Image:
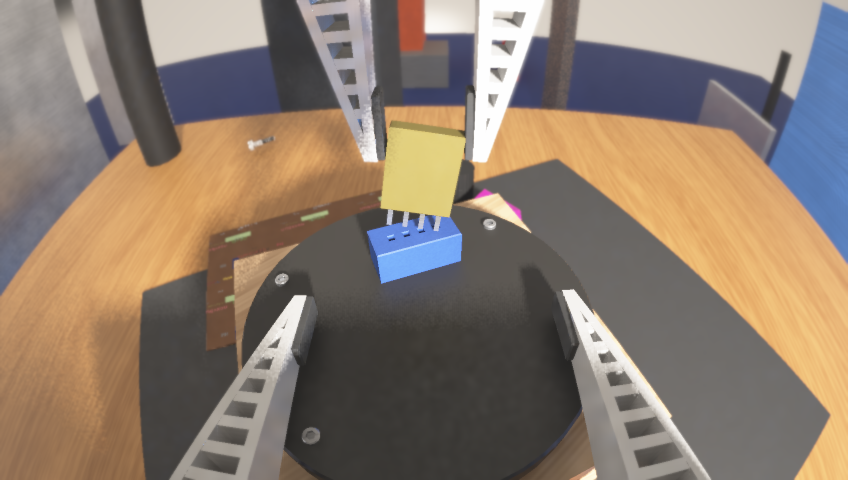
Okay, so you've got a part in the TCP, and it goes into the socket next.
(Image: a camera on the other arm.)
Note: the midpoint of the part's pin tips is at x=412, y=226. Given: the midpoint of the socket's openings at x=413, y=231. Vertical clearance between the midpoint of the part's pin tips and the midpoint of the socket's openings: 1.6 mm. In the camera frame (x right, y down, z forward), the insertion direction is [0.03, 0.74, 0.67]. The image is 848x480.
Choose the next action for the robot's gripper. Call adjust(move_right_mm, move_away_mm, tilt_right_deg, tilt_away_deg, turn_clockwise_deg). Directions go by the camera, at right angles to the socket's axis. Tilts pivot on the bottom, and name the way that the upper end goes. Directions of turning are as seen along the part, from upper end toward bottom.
adjust(0.3, -0.9, -10, -4, -22)
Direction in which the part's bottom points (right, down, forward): [-0.14, 0.78, 0.61]
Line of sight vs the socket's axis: 49°
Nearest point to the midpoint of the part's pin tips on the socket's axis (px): x=413, y=228
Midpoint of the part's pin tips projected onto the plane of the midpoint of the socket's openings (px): x=412, y=230
